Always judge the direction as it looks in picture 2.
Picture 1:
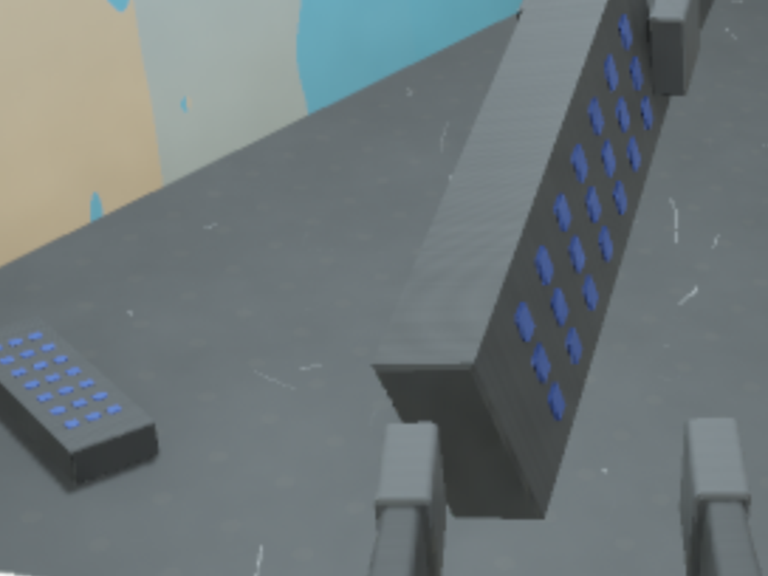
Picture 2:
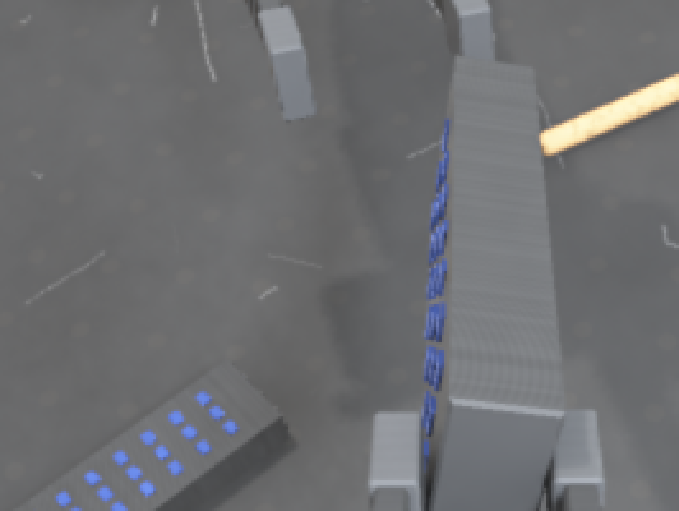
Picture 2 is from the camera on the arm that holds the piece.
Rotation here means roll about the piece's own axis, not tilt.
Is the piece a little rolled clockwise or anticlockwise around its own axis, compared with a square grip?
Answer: clockwise

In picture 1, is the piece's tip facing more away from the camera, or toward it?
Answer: toward

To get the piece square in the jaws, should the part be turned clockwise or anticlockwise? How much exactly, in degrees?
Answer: anticlockwise, 10°
